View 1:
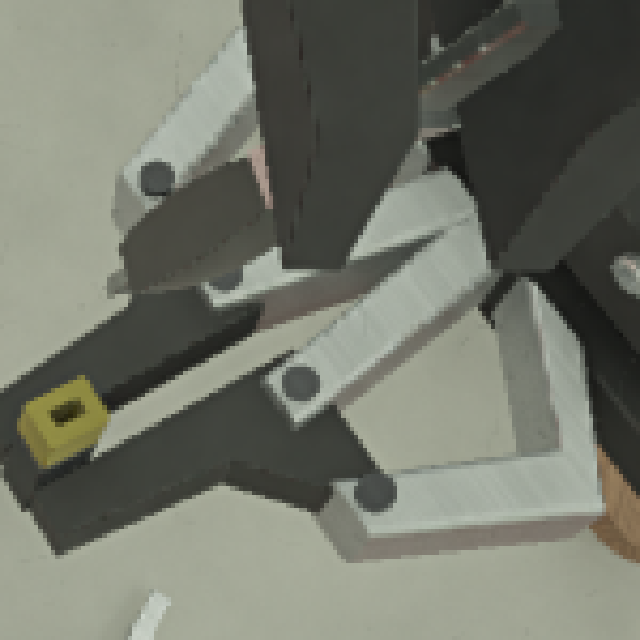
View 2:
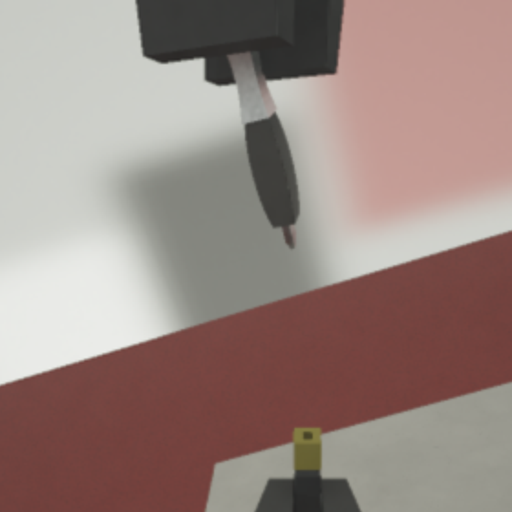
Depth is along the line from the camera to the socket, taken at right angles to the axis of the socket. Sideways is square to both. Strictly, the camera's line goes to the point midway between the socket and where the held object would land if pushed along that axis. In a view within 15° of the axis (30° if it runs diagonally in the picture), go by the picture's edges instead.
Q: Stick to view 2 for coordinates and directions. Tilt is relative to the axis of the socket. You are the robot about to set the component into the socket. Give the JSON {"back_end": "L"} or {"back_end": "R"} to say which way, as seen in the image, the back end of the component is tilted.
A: {"back_end": "L"}
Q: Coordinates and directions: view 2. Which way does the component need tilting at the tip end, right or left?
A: Left
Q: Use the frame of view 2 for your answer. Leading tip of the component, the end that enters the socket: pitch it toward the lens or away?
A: Toward the lens
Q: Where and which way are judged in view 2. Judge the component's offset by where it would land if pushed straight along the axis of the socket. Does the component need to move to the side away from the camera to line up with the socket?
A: No
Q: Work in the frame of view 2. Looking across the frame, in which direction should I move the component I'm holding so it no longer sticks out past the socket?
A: To the right.
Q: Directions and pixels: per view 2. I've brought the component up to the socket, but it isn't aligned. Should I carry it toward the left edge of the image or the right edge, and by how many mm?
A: The right edge, 2.5 mm
